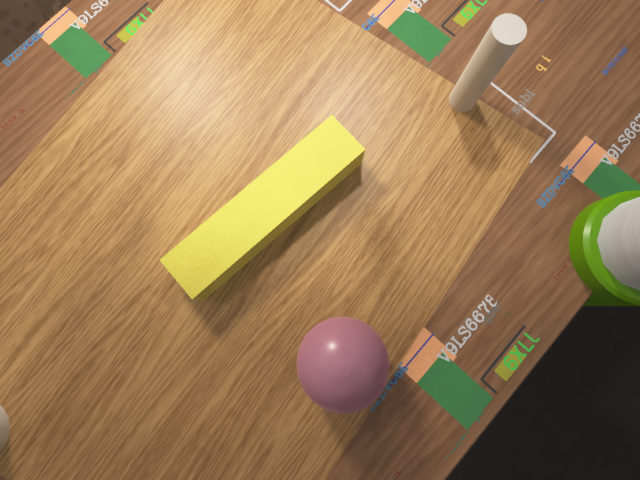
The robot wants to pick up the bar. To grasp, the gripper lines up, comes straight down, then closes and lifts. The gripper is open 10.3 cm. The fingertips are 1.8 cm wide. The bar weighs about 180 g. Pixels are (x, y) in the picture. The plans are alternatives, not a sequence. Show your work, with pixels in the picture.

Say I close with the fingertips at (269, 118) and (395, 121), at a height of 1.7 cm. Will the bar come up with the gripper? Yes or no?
Way in: clear.
The fingers overlap it by 1.3 cm from their tips.
They meet a corner or a slope.
That's too steep for friction to hold.
Answer: No

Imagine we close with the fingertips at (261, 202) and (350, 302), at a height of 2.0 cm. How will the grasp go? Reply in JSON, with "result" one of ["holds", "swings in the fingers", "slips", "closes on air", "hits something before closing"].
Way in: a finger hits the ball at (357, 326).
Answer: {"result": "hits something before closing"}

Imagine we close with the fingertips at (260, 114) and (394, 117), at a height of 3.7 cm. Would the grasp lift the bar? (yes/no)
Way in: clear.
Between the pads: nothing. They close 0.7 cm short of it.
Answer: no

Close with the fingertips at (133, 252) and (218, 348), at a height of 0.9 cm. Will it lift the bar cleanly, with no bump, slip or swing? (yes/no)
Way in: clear.
Between the pads: nothing. They close 0.5 cm to the side of it.
Answer: no

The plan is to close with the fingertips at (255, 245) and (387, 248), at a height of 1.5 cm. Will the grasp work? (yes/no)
Way in: a finger hits the bar at (251, 230).
Answer: no

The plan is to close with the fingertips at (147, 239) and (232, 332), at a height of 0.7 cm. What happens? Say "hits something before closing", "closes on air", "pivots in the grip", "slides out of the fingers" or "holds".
Way in: clear.
The fingers overlap it by 2.3 cm from their tips.
Width at the pads: 3.8 cm
Once gripped, the pads press on it head-on.
Weight: about 180 g
Center of mass: (267, 208), 8.4 cm horizontally from the middle of where it's gripped
The pads can hold that.
Answer: holds

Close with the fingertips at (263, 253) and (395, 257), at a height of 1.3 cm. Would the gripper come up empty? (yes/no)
Way in: a finger hits the bar at (259, 238).
Answer: yes
